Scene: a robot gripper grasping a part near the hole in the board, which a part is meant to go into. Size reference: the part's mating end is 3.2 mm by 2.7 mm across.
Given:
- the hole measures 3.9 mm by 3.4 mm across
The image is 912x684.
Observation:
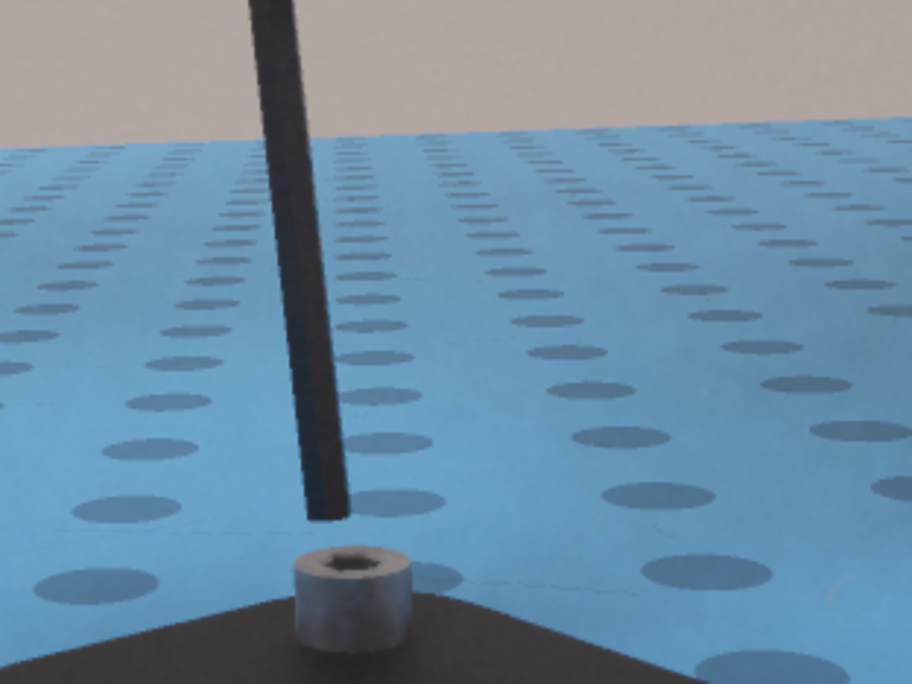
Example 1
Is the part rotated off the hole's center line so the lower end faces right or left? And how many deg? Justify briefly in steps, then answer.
Lower end at [330, 519]
30 mm back along its center line: [277, 54]
If it were straight, that would be at [315, 48]
The difference has a component of 39.2 px left
At about 15.91 px/mm, that's 39.2 / 15.91 = 2.5 mm
Its top leans asin(2.5 / 30) = 5° that way, so its lower end points right
Answer: Right, 5°
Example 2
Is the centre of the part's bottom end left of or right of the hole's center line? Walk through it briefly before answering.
Lower end at [330, 519], hole at [352, 561]
Gap along the axis ≈ 2.6 mm
Pushed straight in, it lands at [331, 557]
Its miss has a component of 20.9 px left
Scale that way ≈ 15.58 px/mm
Offset = 20.9 / 15.58 = 1.3 mm
Answer: Left
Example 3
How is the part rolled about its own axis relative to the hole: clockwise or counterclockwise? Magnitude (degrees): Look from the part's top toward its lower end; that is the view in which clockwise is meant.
Hard to tell from this view: somewhere between 13° counterclockwise and 41° counterclockwise. A closer look or another angle would help.
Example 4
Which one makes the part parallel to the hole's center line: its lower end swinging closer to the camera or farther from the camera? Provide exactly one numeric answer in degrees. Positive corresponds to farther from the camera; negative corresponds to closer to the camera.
8
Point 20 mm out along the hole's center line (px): [343, 251]
